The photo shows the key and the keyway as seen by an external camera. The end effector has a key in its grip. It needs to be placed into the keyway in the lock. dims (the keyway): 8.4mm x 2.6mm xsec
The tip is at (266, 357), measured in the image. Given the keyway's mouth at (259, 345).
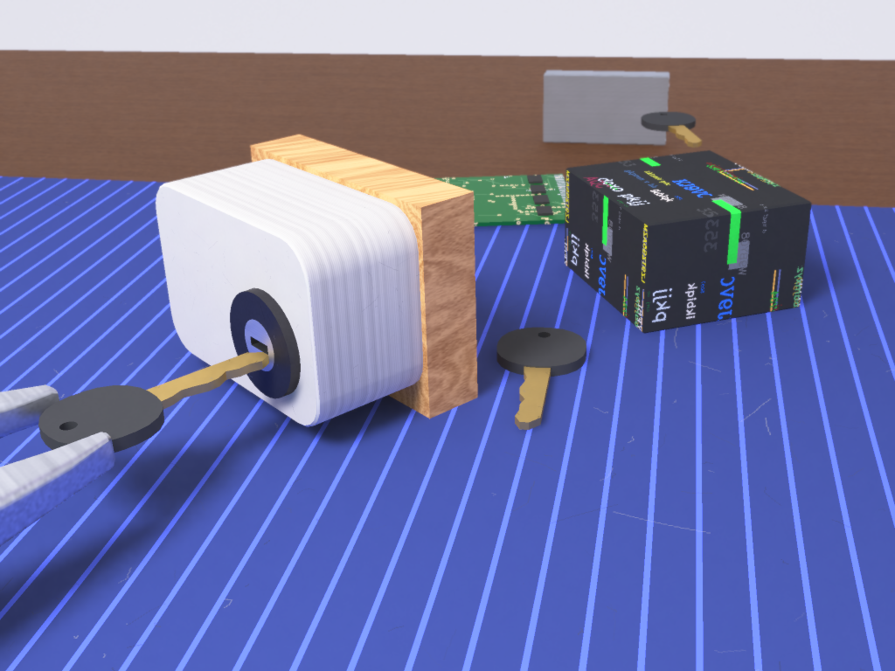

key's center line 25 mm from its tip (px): (179, 390)
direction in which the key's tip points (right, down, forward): [0.74, -0.31, 0.60]
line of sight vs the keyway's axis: 64.0 degrees
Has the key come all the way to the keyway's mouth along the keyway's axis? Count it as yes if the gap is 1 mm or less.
yes
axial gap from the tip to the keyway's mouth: 0.2 mm
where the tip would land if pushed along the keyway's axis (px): (266, 357)
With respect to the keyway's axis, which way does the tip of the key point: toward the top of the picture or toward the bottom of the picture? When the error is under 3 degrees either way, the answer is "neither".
neither
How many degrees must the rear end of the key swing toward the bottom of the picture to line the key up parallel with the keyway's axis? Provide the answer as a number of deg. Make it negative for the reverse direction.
-0.8
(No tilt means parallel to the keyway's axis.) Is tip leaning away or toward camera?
away
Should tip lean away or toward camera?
toward
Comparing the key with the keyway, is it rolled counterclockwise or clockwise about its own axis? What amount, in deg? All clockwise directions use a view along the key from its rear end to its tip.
0.0 degrees
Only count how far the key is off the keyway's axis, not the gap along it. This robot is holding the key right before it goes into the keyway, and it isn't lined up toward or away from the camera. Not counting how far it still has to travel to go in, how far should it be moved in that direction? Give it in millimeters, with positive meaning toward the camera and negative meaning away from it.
-1.7 mm
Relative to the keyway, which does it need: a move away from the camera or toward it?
away
